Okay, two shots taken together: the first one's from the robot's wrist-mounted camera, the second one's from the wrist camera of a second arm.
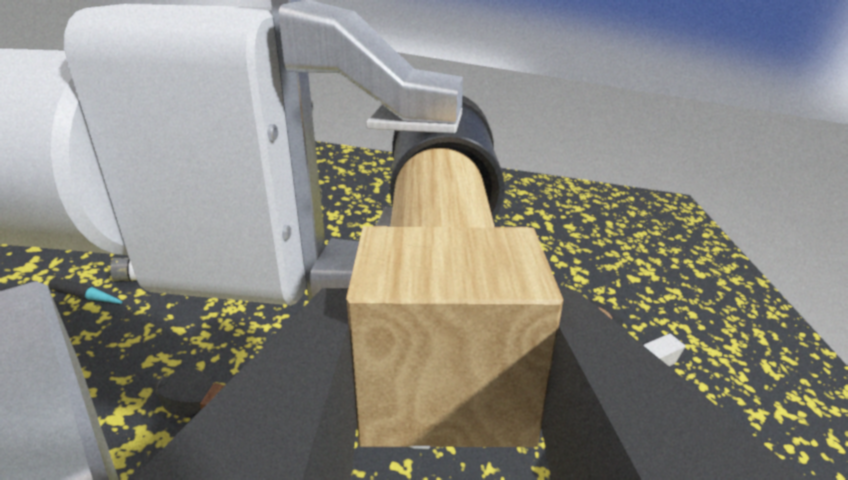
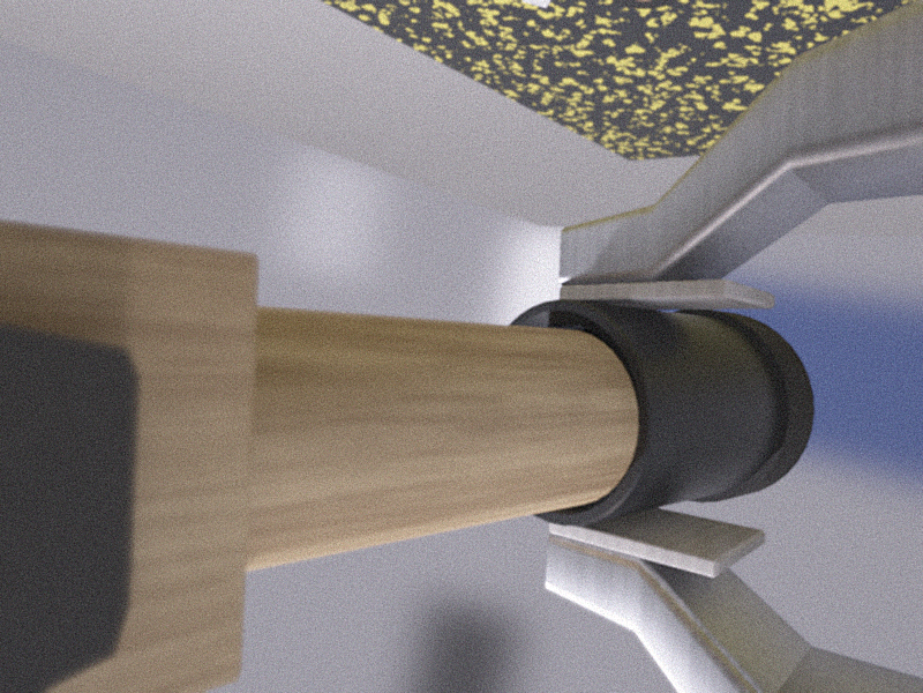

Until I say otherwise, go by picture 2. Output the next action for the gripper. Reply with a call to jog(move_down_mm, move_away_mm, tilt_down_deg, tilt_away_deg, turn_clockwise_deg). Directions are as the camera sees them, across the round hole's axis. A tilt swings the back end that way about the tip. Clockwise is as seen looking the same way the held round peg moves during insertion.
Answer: jog(-0.9, 2.4, 0, 0, 0)
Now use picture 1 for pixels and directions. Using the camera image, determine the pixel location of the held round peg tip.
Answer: (439, 190)
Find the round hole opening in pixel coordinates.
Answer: (447, 192)
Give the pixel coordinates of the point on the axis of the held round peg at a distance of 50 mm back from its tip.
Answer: (444, 280)
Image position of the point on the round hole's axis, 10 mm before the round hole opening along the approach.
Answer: (448, 205)
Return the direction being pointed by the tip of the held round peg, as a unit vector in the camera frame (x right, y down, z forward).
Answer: [0.00, -0.48, 0.88]
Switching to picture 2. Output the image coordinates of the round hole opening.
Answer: (552, 411)
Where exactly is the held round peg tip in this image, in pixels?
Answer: (564, 416)
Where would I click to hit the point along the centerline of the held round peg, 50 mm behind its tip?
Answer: (247, 434)
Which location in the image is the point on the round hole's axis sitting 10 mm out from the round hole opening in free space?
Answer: (507, 413)
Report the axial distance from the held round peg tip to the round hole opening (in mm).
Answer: 0 mm
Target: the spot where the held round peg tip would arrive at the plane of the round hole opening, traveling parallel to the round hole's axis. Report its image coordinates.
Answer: (564, 416)
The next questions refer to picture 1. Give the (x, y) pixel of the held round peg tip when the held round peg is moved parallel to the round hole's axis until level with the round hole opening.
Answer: (439, 190)
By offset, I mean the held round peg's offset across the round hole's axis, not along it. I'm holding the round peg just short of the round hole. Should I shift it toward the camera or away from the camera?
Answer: I should shift it away from the camera.
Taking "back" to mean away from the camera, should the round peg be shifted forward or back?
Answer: back
